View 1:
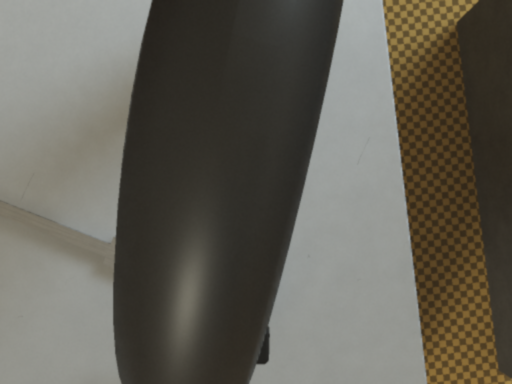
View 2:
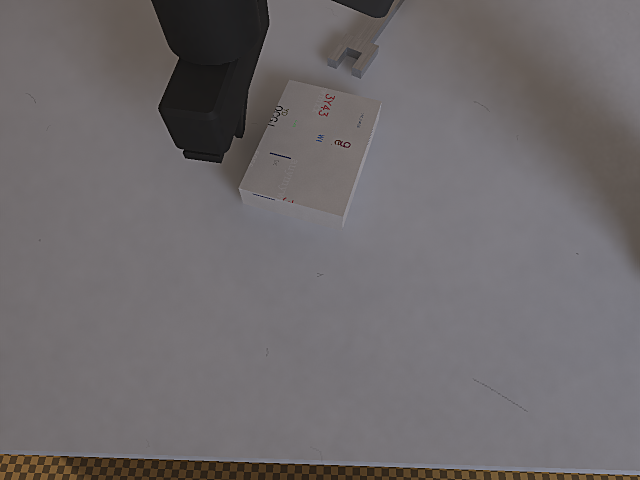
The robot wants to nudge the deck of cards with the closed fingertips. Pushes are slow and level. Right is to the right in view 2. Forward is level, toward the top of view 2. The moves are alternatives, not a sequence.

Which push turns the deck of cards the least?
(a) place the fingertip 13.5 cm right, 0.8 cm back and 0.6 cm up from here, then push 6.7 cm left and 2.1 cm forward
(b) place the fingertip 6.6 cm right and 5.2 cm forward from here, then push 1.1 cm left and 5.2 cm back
(b)

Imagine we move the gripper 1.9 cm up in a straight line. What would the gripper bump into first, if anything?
Nothing

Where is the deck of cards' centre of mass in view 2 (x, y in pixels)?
(314, 151)

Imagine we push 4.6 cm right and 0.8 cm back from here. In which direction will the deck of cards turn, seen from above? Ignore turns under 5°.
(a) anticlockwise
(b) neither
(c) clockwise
c

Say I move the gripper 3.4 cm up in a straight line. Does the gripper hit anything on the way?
No

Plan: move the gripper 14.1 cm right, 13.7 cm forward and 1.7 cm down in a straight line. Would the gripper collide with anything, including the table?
Yes.
